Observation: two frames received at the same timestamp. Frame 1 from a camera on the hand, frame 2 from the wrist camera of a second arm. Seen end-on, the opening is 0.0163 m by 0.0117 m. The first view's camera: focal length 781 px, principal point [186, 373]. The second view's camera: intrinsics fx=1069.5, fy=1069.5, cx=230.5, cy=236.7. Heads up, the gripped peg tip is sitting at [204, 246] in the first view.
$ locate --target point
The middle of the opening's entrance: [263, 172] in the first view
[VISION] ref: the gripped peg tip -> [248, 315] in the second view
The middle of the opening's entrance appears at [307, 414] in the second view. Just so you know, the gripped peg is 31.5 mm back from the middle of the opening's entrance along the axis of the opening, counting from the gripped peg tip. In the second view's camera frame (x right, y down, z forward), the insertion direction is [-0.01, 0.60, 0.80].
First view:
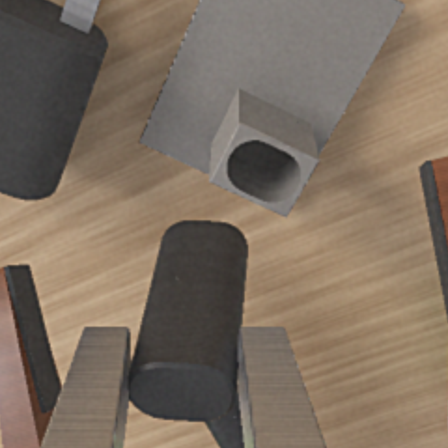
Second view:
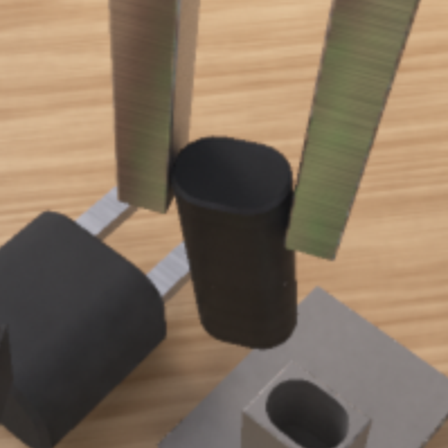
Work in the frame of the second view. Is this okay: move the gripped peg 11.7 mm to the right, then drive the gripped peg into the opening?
No. Swing the gripped peg's back end 4° to the right and 5° away from the viewer, pivoting on its tip. Roll it 25° clockwise, as seen from its back end. Then make that move, and push it straight in.
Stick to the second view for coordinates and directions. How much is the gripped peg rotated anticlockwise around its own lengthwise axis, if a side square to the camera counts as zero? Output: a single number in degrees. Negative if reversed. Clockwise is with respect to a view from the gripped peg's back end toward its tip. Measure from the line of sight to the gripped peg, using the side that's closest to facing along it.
-22
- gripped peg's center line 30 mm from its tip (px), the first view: [187, 351]
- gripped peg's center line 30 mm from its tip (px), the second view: [236, 213]
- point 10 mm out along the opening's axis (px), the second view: [311, 388]
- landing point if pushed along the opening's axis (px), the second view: [243, 408]
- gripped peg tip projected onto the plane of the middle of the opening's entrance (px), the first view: [209, 181]
